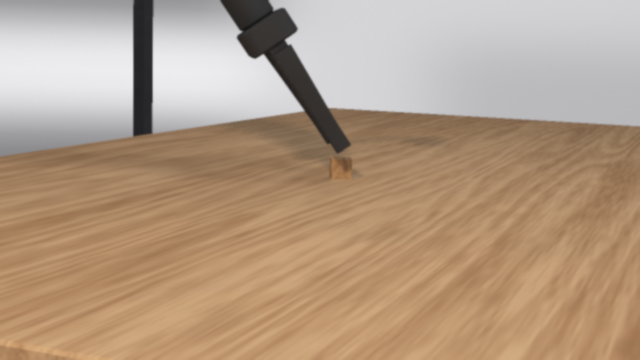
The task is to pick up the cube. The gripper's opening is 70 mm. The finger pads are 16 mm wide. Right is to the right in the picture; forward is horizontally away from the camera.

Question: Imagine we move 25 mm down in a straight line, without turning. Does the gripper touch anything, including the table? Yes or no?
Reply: No
